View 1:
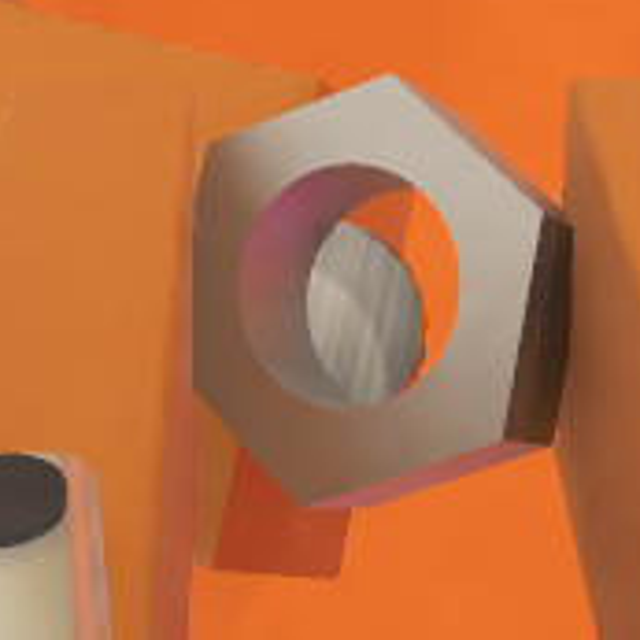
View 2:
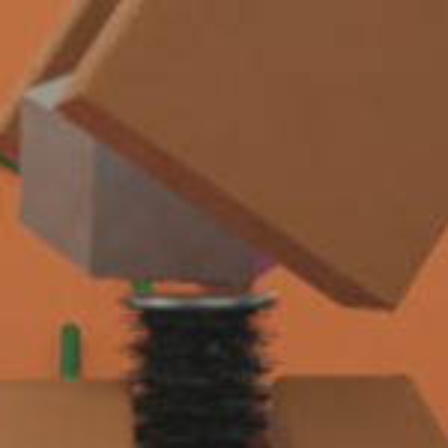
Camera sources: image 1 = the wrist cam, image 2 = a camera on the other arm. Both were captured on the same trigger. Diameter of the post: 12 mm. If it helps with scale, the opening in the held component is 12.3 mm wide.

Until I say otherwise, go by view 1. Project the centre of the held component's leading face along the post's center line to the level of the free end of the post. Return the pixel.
(404, 306)
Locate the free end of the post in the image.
(328, 322)
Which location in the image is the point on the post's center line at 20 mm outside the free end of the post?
(338, 300)
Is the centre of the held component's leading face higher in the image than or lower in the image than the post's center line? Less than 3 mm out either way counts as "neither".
neither
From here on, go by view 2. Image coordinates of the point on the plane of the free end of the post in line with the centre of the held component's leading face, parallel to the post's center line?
(169, 291)
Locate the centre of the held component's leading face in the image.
(168, 233)
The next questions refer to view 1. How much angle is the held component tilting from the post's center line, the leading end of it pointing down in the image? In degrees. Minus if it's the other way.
2
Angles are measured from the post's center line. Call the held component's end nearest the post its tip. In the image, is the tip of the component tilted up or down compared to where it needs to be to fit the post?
down
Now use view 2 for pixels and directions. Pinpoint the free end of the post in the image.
(198, 292)
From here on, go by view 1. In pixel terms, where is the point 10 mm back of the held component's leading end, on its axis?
(348, 284)
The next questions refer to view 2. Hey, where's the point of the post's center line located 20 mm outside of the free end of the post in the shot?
(193, 13)
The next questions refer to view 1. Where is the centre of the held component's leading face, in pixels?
(408, 301)
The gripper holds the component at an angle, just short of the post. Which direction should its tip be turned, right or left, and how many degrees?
Left, 22 degrees
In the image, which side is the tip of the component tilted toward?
Right
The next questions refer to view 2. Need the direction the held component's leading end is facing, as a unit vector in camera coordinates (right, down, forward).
[-0.05, 0.96, 0.28]
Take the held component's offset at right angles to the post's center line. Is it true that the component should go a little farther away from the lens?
No
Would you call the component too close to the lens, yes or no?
No
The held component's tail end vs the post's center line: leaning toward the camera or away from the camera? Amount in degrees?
toward, 22°
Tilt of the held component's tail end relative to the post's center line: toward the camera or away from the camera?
toward
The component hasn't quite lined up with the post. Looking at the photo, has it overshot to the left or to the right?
It has overshot to the left.
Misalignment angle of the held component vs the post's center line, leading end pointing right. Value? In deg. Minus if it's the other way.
-4
